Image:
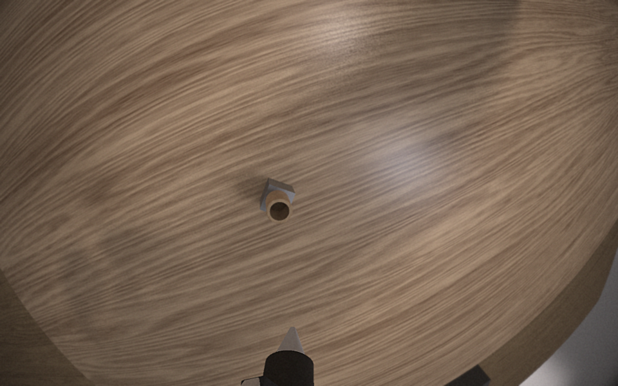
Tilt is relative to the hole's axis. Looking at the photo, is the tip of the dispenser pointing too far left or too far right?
It's pointing too far right.
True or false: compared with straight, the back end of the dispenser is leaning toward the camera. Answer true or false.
true
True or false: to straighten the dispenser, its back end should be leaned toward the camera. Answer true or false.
false
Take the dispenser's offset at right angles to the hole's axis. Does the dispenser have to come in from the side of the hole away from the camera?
Yes
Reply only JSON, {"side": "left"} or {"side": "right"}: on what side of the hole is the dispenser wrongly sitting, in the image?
{"side": "left"}
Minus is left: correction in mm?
4.4 mm
